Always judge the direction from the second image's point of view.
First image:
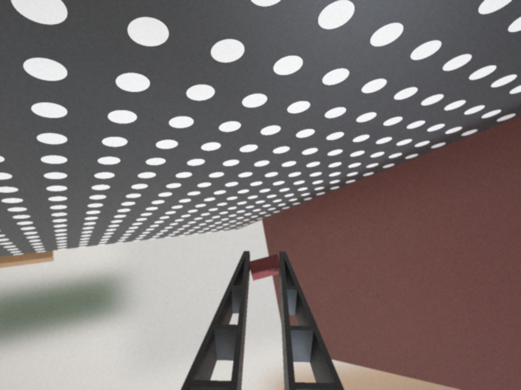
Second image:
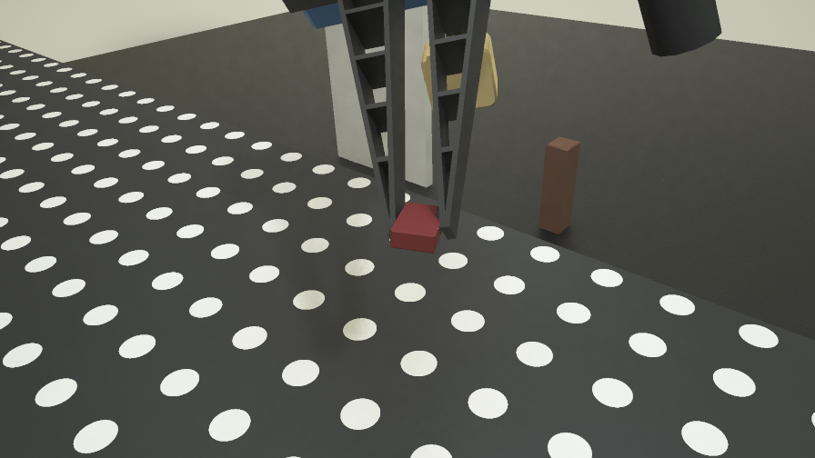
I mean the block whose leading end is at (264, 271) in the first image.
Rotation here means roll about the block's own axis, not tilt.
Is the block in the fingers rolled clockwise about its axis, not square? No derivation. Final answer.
Yes

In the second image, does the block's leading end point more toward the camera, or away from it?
Toward
